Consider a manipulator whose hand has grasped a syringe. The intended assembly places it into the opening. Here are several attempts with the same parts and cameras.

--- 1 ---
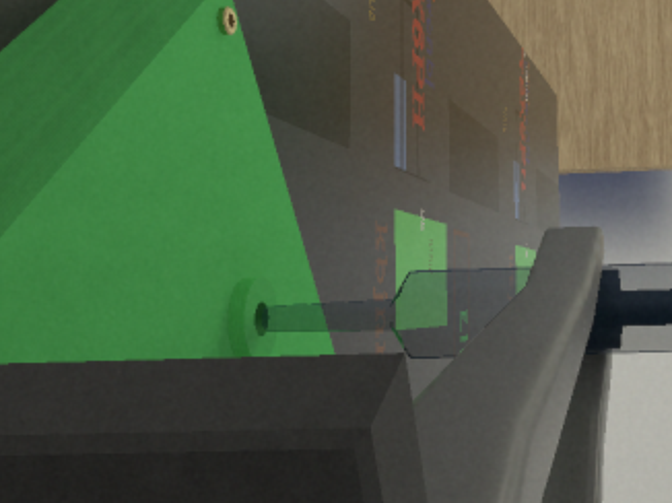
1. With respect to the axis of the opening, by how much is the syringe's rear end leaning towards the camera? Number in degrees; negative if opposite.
0
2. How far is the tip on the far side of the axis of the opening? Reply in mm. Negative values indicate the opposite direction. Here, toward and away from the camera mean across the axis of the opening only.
0
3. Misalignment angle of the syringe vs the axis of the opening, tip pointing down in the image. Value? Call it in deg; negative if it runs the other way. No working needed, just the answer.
0
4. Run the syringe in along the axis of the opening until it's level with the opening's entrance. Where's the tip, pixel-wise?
(261, 318)

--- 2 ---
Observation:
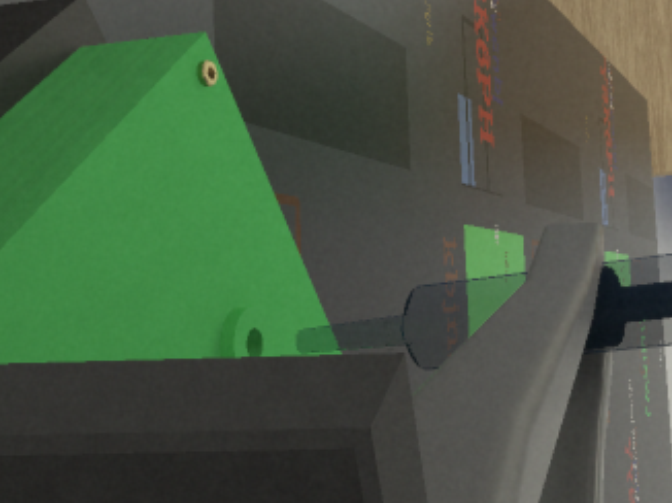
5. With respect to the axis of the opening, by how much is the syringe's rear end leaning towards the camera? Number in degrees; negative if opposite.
8
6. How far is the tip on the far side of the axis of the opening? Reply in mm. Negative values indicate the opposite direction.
-2
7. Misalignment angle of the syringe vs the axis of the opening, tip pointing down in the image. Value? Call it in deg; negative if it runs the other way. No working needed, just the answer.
2
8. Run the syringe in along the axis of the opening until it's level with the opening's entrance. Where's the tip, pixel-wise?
(250, 344)

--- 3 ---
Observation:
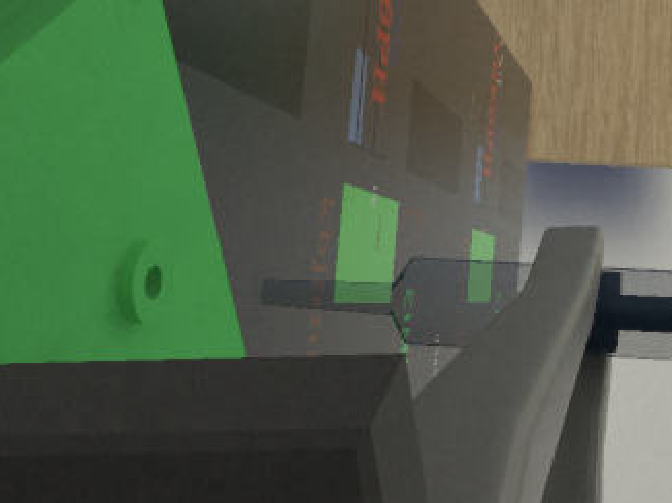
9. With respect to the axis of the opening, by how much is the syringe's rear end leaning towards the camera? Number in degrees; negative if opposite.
0
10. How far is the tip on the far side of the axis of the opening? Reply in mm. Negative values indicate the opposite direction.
-1
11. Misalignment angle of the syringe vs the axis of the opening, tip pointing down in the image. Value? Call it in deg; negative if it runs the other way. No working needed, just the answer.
0
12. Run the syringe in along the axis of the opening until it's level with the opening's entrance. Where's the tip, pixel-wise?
(150, 285)

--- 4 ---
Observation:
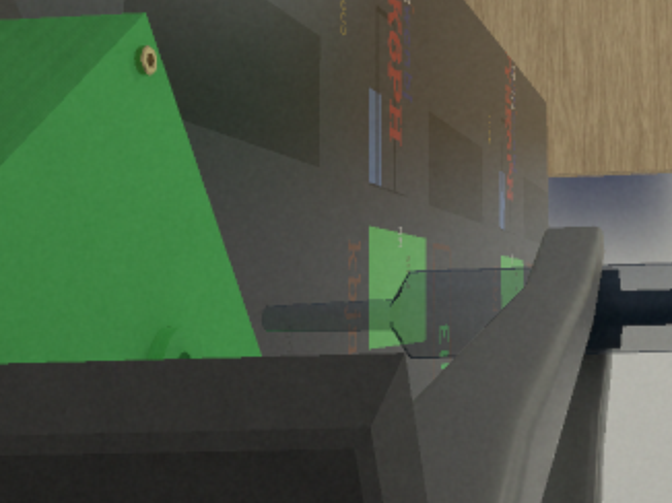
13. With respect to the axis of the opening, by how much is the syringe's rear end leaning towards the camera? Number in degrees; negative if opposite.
0
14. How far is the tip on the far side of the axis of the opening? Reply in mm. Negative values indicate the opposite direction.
7
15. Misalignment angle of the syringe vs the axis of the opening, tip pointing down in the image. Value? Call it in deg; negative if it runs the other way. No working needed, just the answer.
0
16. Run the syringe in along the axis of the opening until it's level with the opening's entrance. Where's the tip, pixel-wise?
(205, 320)

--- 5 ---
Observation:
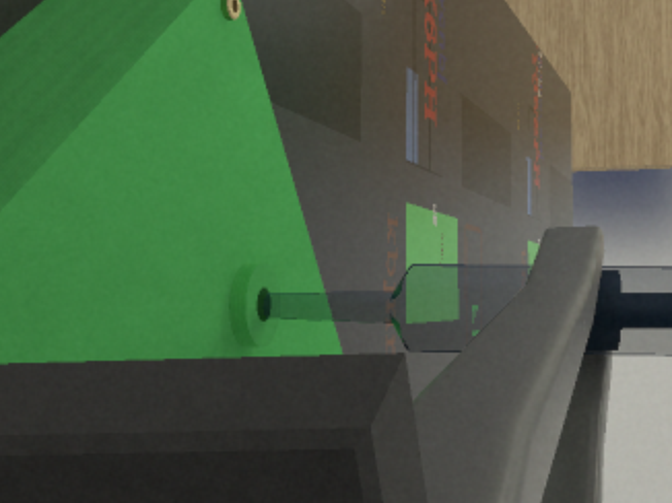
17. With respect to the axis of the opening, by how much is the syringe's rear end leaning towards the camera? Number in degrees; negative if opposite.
0
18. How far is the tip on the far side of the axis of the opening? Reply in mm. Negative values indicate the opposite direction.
1
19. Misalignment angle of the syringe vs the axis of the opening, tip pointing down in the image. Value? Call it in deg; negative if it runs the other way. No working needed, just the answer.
-2
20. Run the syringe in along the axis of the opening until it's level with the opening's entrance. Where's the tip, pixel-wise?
(267, 305)

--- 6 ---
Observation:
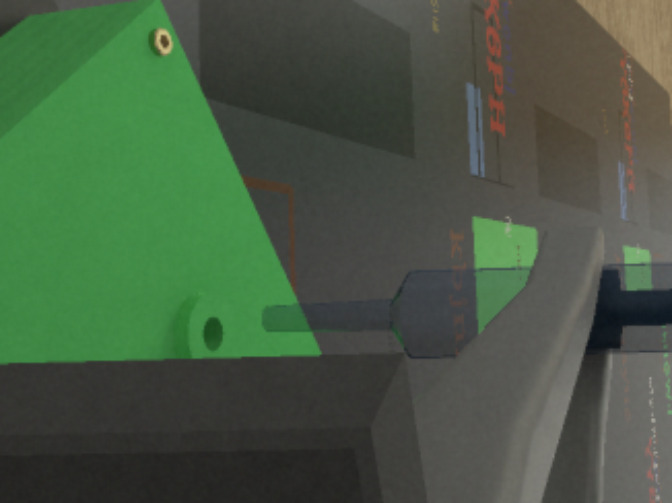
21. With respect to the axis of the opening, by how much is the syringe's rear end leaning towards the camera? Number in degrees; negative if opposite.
-8
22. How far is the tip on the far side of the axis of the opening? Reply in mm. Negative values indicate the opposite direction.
0
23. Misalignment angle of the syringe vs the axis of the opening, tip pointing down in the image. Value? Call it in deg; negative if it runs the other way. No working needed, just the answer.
-2
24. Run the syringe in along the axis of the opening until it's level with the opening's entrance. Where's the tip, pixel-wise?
(212, 322)

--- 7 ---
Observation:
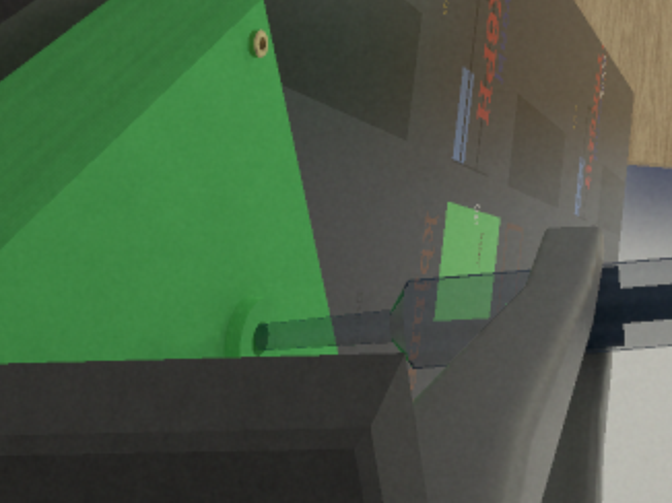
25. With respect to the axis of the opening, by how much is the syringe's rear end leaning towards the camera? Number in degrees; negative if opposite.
-8
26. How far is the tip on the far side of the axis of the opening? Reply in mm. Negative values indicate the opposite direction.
-7
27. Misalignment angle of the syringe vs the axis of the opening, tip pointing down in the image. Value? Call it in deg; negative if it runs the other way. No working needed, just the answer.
11
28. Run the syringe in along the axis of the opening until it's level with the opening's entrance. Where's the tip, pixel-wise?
(241, 335)

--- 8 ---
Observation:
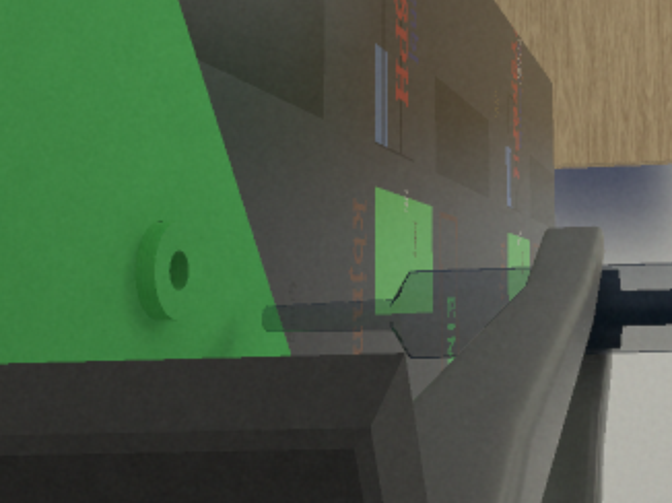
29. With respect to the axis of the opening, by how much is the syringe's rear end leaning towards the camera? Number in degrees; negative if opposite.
0
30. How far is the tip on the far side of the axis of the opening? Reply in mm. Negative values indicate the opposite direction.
27
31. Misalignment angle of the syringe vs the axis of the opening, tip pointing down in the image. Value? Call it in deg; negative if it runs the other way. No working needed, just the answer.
0
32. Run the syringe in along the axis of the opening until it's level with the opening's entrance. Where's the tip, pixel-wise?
(257, 319)
